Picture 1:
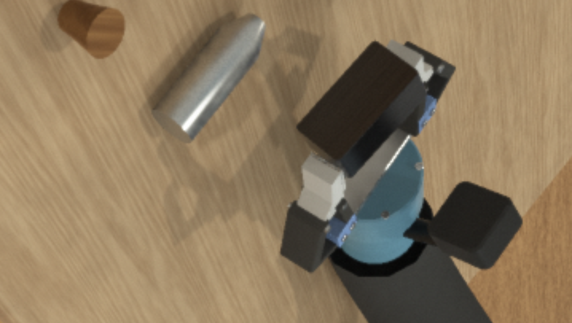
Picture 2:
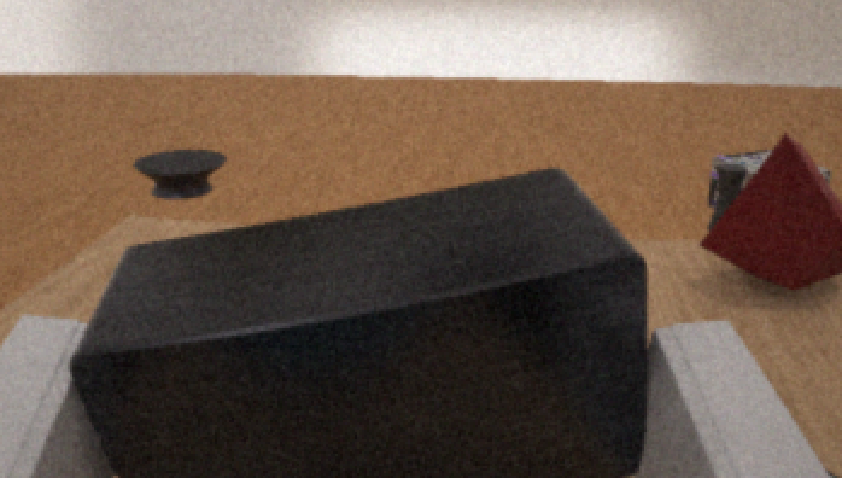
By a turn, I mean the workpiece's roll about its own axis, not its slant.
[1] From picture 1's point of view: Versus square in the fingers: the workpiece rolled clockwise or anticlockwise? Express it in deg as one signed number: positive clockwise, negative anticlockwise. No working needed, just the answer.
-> +10

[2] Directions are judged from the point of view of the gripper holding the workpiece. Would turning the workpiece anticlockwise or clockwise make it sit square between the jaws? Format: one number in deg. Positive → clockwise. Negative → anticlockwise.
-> +10

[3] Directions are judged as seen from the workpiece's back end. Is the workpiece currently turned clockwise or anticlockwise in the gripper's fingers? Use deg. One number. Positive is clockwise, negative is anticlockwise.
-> -10

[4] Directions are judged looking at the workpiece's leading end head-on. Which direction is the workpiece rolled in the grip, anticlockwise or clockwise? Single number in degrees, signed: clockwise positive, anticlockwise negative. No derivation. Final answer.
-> +10
